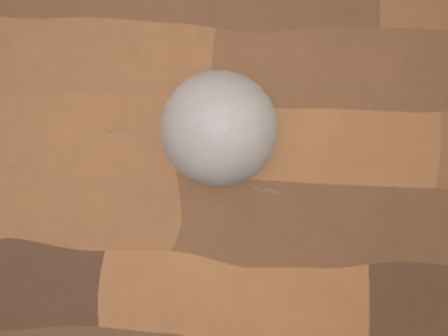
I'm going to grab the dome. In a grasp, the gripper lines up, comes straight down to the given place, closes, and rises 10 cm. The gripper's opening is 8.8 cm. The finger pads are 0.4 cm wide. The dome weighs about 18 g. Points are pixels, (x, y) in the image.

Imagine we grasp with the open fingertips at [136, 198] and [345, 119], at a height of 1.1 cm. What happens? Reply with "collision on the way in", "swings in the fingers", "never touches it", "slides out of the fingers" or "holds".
slides out of the fingers
